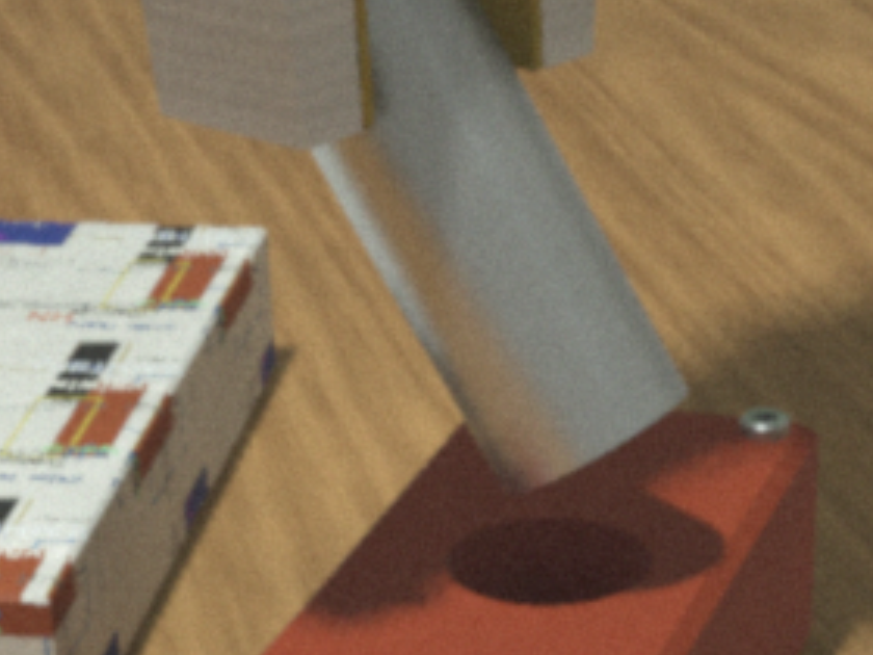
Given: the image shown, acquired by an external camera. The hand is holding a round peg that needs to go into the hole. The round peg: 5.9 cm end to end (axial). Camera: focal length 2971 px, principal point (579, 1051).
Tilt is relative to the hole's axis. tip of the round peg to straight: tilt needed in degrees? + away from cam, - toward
+14°
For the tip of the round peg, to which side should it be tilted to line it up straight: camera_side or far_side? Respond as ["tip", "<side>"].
["tip", "far_side"]
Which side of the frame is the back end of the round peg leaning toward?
Left
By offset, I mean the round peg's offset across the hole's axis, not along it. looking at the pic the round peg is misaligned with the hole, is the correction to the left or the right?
to the left
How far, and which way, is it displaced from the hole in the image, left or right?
5.3 mm right
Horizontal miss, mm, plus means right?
5.3 mm
